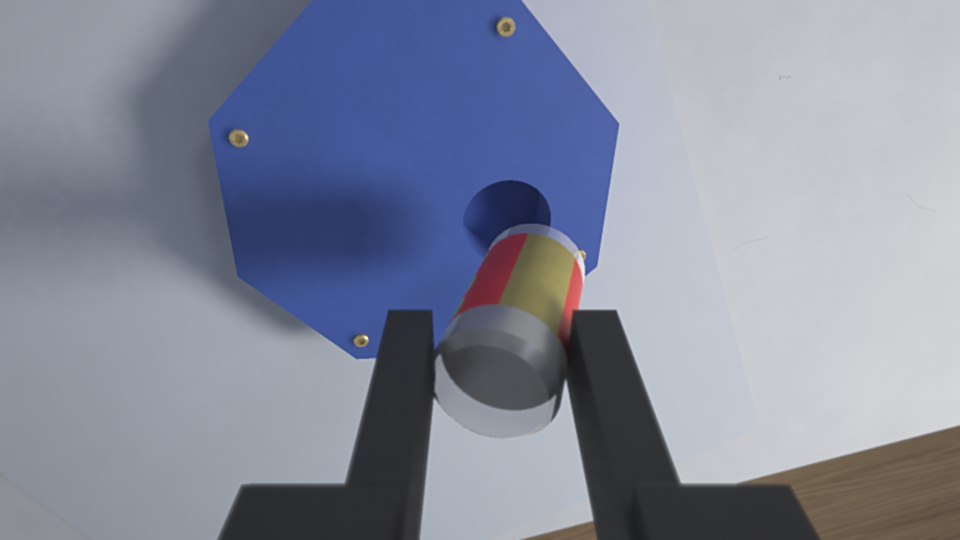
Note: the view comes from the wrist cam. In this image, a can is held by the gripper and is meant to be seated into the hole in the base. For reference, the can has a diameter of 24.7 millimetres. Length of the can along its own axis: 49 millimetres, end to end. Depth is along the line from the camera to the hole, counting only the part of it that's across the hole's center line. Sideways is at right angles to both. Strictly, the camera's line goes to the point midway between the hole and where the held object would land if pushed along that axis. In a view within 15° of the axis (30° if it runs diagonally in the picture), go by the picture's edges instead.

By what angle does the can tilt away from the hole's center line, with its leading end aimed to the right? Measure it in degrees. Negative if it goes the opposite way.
20
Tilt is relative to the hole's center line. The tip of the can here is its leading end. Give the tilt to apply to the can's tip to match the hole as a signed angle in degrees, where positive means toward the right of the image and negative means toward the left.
-20°
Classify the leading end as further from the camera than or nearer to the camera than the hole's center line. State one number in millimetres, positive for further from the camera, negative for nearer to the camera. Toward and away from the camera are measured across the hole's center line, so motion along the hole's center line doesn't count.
2.8
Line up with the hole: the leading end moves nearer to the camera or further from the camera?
nearer
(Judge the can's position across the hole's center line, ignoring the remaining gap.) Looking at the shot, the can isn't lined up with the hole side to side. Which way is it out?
Right
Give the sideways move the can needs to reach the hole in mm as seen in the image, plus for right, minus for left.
-2.3 mm
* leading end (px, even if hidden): [535, 265]
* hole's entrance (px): [507, 222]
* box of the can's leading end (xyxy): [495, 228, 576, 301]
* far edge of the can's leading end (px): [548, 300]
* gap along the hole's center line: 23.7 mm
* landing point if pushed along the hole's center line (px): [518, 227]
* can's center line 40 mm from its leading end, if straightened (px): [581, 364]
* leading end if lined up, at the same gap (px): [523, 260]
